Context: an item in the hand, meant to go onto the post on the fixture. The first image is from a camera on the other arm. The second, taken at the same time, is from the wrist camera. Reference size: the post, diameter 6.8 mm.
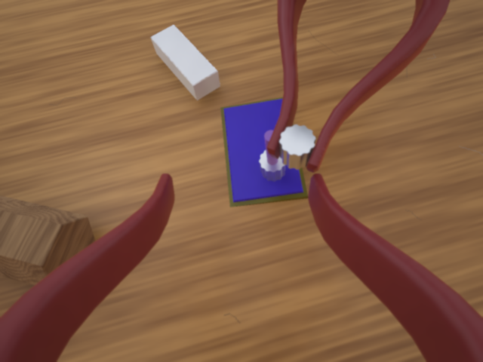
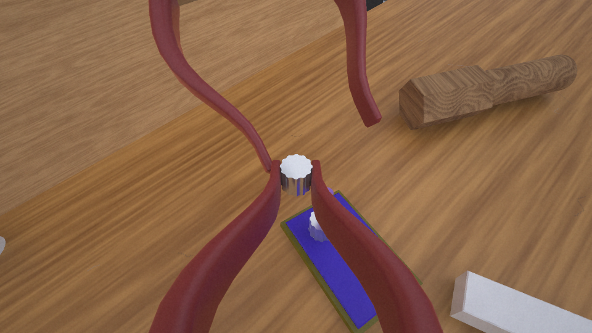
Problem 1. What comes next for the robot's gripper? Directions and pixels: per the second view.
Shift the item 16.4 mm to the right and 3.7 mm nearer to the camera. Then push it straight on.
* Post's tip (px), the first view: (270, 135)
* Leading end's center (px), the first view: (296, 154)
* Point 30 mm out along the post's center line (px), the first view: (268, 98)
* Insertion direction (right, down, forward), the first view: [0.12, 0.38, 0.92]
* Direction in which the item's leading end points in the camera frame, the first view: [0.12, 0.38, 0.92]
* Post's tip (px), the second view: (327, 192)
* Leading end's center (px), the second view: (296, 184)
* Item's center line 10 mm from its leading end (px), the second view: (296, 172)
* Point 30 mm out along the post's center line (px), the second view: (333, 153)
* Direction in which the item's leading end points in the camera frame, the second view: [0.00, 0.64, 0.77]
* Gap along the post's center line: 0.1 mm
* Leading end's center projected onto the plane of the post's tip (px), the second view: (296, 184)
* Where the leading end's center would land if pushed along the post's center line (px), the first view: (296, 155)
